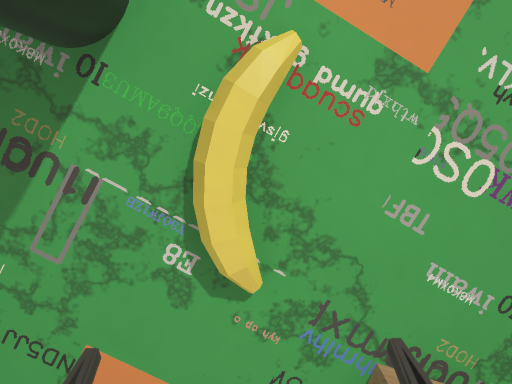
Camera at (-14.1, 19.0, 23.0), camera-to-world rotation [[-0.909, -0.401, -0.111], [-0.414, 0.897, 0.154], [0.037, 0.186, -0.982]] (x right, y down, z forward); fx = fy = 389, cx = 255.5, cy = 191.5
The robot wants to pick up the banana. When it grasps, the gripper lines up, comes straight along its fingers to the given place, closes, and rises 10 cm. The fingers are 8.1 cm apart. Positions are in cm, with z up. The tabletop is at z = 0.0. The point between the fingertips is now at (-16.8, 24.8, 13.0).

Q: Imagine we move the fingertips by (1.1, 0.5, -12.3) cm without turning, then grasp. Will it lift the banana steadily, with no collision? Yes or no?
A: Yes

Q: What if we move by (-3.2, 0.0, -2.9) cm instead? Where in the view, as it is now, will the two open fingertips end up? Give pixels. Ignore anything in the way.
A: (212, 336) and (433, 329)

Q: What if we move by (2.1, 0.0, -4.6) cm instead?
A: (89, 263) and (297, 257)
